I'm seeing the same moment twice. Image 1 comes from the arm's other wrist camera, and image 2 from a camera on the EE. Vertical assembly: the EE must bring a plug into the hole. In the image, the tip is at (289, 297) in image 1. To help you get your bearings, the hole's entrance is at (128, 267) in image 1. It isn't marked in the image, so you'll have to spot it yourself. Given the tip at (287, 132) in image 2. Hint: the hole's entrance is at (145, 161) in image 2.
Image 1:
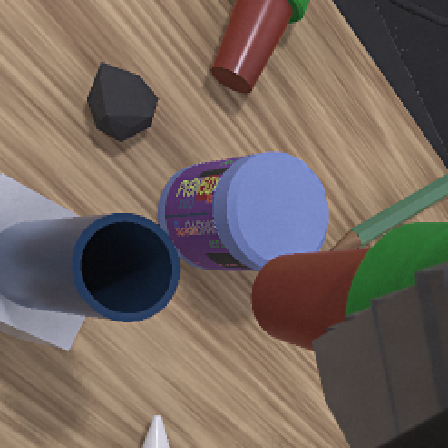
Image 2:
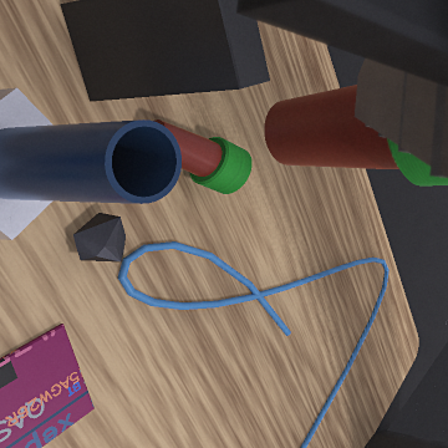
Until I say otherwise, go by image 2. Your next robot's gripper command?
Tilt the plug's tail end 2.1° down in the image, pivoting on its tip. Move the plug 0.56 cm down in the image and 0.40 cm away from the camera. Then slide it straight in.
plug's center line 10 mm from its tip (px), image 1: (327, 302)
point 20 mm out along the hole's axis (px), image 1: (174, 269)
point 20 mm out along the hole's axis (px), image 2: (205, 160)
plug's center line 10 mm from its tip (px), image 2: (327, 129)
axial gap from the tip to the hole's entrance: 4.80 cm
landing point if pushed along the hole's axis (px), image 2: (130, 138)
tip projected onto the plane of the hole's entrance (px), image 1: (157, 288)
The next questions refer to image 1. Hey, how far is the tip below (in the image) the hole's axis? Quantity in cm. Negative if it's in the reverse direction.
0.37
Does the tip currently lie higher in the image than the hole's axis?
no
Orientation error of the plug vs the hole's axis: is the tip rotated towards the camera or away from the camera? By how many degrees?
0.6° towards
